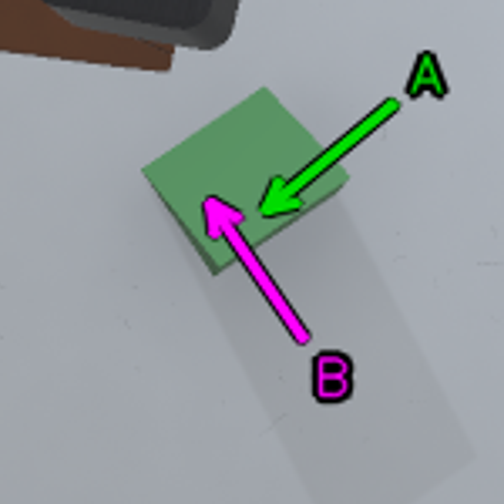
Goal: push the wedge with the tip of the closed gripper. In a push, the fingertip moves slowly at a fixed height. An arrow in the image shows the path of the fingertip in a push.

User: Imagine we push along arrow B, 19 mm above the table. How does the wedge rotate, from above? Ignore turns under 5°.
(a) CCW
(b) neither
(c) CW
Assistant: c

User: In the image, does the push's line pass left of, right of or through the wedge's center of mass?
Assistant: Left of it

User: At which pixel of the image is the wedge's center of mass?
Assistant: (252, 192)

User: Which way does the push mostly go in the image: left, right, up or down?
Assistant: up

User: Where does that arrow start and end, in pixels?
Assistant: From (303, 338) to (210, 203)
